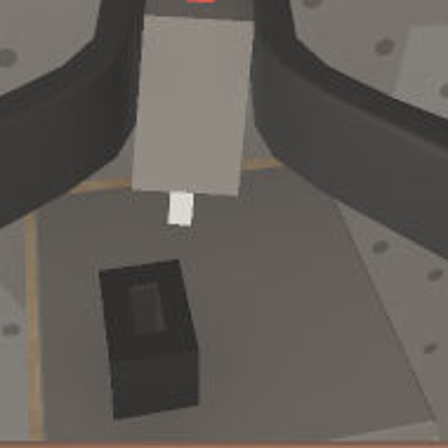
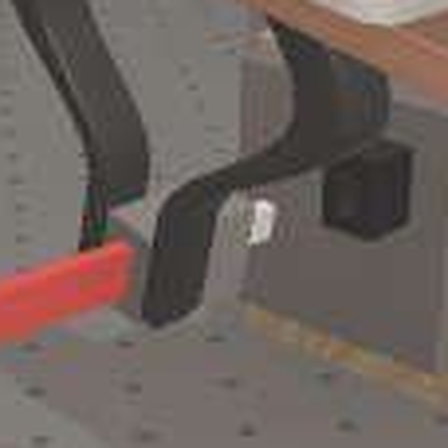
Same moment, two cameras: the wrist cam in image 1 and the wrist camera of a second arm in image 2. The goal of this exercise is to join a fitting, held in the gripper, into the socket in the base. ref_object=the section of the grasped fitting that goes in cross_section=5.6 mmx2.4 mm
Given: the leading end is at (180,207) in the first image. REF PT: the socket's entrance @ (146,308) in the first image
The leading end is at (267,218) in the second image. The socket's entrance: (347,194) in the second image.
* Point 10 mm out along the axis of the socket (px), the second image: (308,211)
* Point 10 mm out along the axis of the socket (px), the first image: (143,248)
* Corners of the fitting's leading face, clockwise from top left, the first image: (169,188), (191,189), (190,226), (168,225)
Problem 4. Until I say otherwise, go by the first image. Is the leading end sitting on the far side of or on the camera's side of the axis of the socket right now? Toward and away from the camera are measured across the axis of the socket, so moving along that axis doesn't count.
Far side
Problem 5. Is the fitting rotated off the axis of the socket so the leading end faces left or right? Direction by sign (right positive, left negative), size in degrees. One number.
-4
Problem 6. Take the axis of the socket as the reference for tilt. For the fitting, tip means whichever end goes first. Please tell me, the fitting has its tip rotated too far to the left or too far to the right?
Too far to the left.
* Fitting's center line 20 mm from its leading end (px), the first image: (192,59)
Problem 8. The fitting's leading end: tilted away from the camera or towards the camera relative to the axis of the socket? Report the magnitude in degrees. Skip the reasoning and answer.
Towards, 1°
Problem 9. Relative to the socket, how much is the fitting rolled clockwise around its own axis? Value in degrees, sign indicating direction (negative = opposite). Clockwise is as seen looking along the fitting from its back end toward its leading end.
+11
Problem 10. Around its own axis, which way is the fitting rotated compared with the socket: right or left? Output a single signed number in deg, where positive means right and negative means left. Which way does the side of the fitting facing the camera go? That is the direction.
-11
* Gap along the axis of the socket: 14 mm
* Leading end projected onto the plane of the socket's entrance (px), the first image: (181,294)
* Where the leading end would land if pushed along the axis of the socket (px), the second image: (325,194)
